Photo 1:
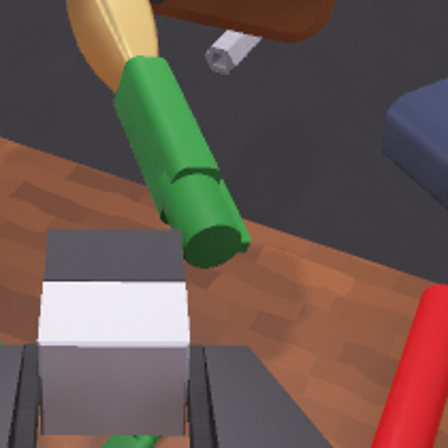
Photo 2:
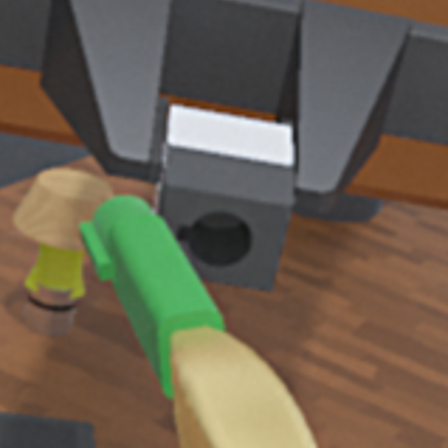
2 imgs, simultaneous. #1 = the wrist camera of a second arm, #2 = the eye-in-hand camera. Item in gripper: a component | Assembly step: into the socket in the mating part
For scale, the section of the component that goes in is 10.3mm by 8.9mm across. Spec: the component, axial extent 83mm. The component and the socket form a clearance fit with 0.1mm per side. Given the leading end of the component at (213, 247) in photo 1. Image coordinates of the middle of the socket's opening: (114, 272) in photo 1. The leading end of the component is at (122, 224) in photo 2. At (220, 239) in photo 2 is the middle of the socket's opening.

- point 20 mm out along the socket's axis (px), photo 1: (115, 194)
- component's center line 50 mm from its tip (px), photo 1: (124, 46)
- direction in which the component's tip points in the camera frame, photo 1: [0.26, 0.63, -0.74]
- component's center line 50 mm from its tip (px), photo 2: (218, 401)
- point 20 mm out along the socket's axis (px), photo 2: (217, 318)
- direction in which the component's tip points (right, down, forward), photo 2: [-0.32, -0.41, 0.85]
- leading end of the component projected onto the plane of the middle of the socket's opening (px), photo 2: (123, 211)
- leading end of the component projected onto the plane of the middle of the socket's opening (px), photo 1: (214, 261)
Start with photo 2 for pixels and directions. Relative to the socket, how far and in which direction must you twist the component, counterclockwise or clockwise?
Twist it 13° clockwise.
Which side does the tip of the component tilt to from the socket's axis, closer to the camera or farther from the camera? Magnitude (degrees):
farther, 8 degrees
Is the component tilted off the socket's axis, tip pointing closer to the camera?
no
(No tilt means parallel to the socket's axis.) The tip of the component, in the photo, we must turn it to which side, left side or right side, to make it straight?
right
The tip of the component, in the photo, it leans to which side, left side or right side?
left
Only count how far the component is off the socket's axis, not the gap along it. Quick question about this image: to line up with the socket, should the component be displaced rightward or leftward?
It should be displaced rightward.
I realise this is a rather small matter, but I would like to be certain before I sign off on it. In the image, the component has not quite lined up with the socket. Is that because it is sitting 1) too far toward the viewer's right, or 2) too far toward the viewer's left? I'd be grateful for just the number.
2
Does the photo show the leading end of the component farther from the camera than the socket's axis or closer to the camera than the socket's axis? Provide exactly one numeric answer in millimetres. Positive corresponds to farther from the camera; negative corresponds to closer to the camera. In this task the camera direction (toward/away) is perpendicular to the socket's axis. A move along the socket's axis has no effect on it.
-3.3
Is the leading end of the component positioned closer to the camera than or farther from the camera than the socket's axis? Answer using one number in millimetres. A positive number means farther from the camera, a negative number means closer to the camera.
-3.3
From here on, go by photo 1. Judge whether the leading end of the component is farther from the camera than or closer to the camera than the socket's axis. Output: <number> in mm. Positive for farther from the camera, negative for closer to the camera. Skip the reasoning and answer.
-0.9
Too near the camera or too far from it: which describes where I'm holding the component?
Too near the camera.
